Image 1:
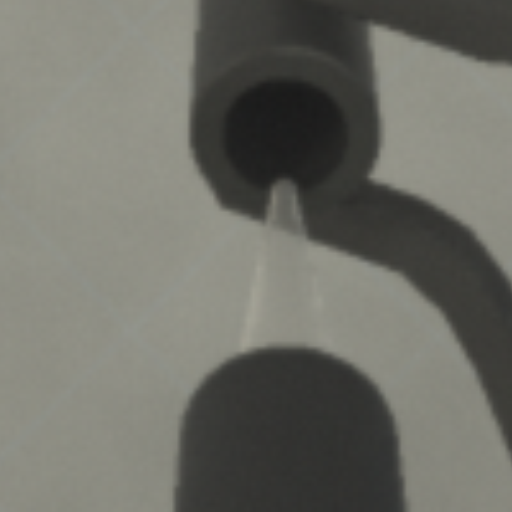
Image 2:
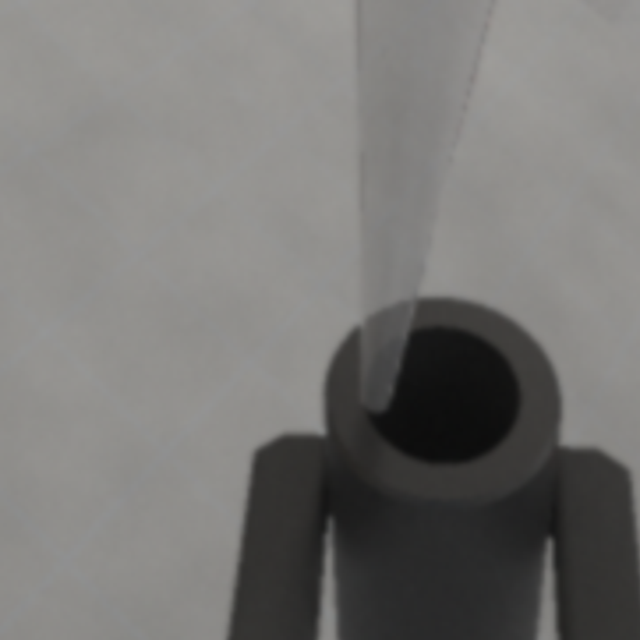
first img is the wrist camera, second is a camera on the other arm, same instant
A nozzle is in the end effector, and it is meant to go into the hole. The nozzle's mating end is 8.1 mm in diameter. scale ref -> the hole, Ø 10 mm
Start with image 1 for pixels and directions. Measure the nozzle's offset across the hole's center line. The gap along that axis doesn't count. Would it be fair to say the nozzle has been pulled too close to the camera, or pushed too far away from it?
pushed

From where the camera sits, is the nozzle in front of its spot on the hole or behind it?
behind

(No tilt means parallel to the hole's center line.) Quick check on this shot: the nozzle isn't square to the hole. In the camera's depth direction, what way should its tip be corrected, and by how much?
Toward the camera, 5.0°

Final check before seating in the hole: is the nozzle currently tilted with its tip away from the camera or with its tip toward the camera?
It is tilted with its tip 5.0° away from the camera.

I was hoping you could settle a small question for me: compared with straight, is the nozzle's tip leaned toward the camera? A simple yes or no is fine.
No
